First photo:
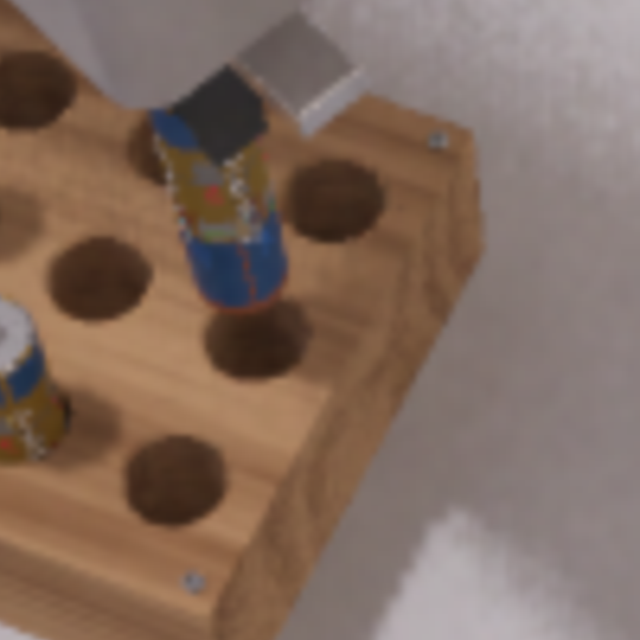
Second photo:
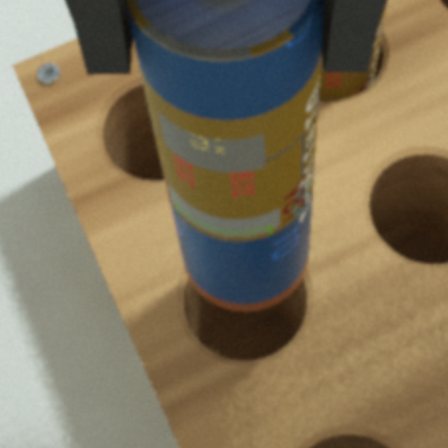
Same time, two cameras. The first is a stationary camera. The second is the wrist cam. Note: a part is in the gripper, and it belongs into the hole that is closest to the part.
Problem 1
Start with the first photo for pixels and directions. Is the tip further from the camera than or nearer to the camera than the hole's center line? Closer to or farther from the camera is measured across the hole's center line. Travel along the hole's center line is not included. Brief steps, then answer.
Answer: The first photo: tip at (241, 275), hole at (255, 335)
The second photo: tip at (245, 250), hole at (245, 296)
Let g be the gap along the axis, d the offset away from the first photo's camera, and s the offset to the right in the first photo
s ≈ -0.2 mm
In the first photo it looks 11.6 mm out along the axis: 0.54 g + 0.84 d = 11.6
In the second photo it looks 6.4 mm out along the axis: 0.32 g - 0.5 d - 0.81 s = 6.4
Solving: g = 20.5 mm, d = 0.6 mm
Final answer: Further
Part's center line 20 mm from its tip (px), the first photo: (227, 216)
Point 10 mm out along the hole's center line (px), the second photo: (243, 274)
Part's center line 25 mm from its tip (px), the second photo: (239, 172)
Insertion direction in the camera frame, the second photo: [0.04, 0.53, 0.85]
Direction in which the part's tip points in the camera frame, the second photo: [0.04, 0.54, 0.84]
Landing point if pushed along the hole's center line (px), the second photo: (249, 296)
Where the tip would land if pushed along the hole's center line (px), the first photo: (254, 332)
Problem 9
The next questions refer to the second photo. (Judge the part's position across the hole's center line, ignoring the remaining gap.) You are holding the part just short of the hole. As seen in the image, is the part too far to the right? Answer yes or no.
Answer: Yes
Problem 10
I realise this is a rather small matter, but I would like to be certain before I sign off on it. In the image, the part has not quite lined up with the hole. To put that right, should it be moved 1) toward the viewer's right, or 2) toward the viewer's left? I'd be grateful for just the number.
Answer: 2
